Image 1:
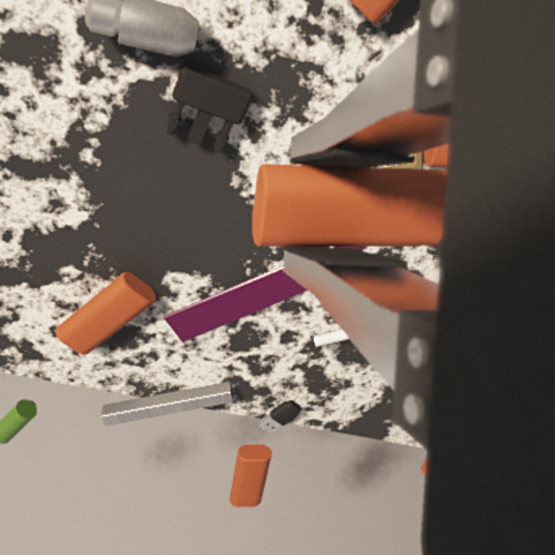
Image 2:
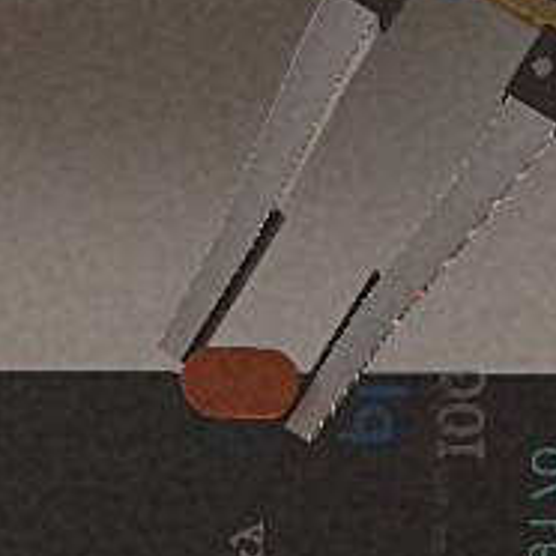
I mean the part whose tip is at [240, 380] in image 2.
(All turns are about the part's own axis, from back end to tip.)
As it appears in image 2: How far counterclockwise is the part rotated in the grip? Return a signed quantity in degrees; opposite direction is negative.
+30

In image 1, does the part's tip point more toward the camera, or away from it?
away

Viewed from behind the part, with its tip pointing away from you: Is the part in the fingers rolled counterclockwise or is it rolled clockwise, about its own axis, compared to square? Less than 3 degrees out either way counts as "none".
clockwise

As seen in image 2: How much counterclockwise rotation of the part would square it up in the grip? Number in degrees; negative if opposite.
-30
